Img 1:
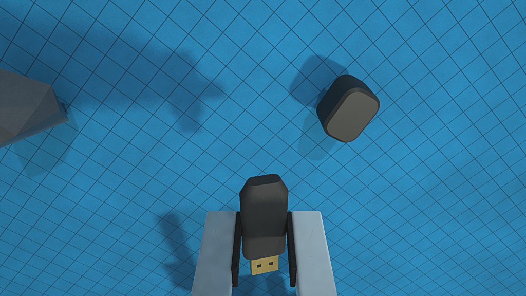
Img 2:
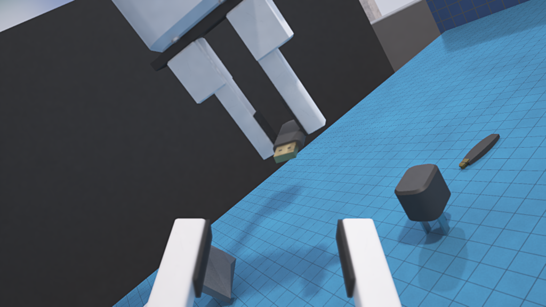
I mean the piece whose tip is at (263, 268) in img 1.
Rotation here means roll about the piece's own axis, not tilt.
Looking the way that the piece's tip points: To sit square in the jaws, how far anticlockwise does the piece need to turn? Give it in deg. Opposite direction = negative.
-13

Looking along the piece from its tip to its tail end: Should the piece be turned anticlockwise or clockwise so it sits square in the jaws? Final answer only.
anticlockwise

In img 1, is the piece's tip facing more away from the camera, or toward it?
away
